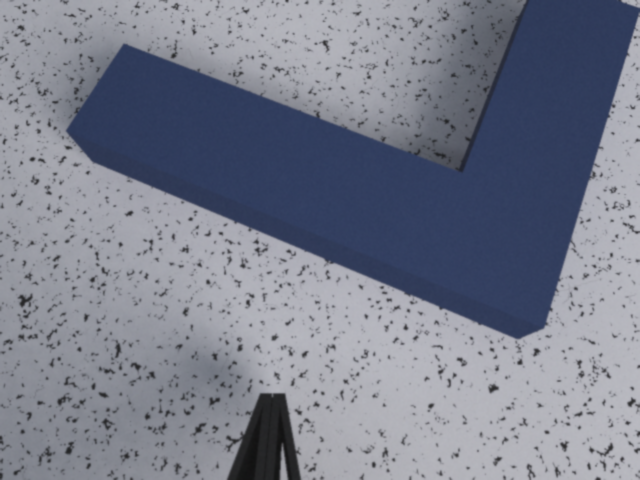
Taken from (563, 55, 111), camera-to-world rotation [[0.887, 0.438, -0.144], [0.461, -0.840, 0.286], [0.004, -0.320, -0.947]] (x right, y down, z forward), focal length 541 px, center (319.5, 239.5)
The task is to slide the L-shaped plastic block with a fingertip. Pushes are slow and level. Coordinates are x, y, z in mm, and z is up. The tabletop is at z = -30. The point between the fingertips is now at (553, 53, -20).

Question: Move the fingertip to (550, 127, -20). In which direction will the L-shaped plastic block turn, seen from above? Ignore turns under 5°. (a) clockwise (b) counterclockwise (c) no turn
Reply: c

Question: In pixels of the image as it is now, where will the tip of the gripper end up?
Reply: (398, 149)

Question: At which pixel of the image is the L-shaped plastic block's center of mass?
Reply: (398, 156)

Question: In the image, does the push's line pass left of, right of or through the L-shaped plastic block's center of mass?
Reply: Through it

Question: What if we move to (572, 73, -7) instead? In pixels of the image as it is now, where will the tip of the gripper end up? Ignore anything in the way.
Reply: (391, 362)
